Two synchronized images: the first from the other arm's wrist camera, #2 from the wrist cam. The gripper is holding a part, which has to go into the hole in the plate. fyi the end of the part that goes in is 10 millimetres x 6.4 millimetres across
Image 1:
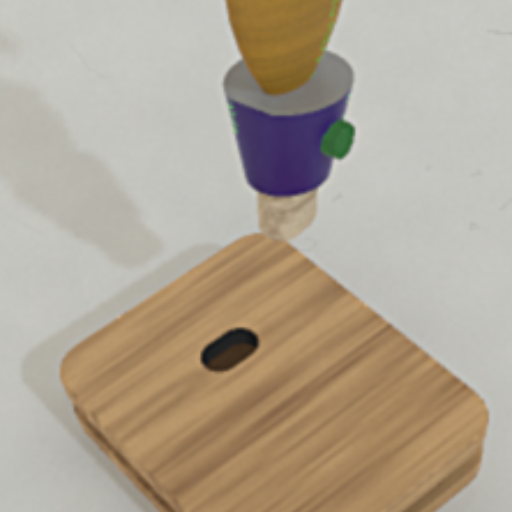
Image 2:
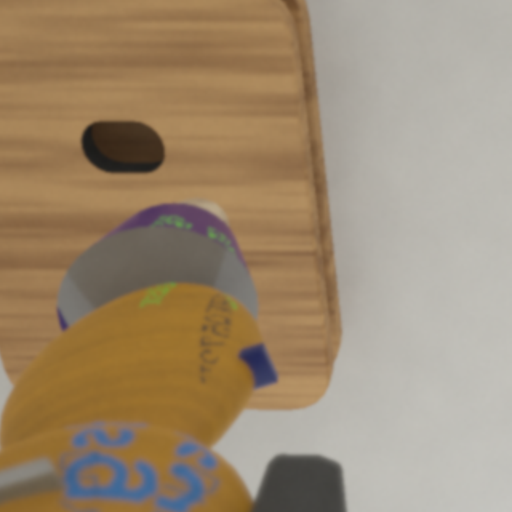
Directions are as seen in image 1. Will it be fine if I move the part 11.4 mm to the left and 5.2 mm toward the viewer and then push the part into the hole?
Not yet. Swing the part's rear end 6° to the left and 8° toward the viewer, pivoting on its leading end. Roll it 15° clockwise, as seen from its rear end. Then make that move, and guide it straight in.
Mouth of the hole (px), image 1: (229, 349)
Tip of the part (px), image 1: (287, 223)
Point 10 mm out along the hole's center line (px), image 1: (221, 306)
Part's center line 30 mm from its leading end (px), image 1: (289, 10)
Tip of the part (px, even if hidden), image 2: (184, 227)
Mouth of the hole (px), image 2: (123, 147)
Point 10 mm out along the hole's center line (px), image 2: (96, 177)
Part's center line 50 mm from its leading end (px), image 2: (106, 477)
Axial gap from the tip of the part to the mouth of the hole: 19.4 mm
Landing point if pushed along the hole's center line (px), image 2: (225, 163)
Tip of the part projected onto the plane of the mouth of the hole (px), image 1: (296, 315)
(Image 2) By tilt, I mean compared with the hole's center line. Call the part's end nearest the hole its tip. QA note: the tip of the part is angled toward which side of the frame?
Left
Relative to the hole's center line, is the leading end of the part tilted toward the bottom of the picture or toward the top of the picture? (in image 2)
Down
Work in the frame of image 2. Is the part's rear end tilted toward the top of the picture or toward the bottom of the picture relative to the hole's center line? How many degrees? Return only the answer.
Up, 3°
